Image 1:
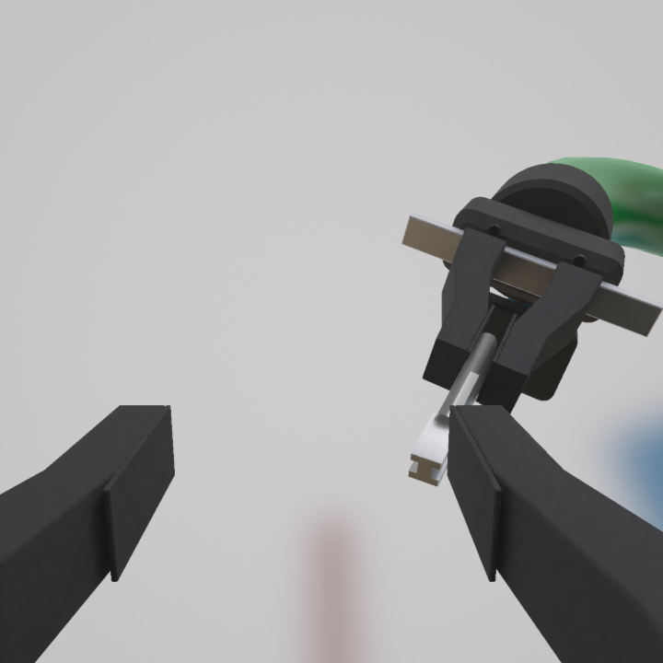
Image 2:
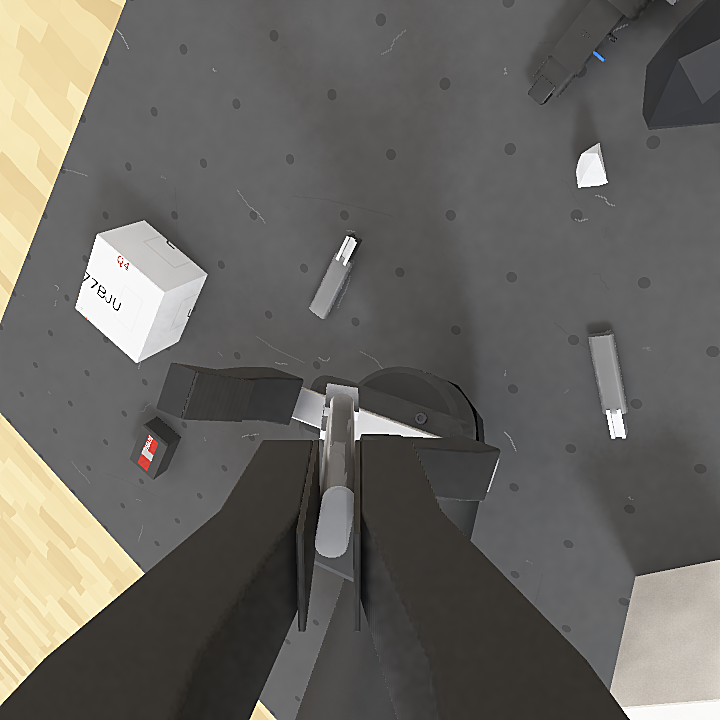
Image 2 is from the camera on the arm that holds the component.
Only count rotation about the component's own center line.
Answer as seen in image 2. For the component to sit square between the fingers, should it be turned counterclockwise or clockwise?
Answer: counterclockwise
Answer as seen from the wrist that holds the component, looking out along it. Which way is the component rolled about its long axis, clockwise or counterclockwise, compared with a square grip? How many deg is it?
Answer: 9.6° clockwise
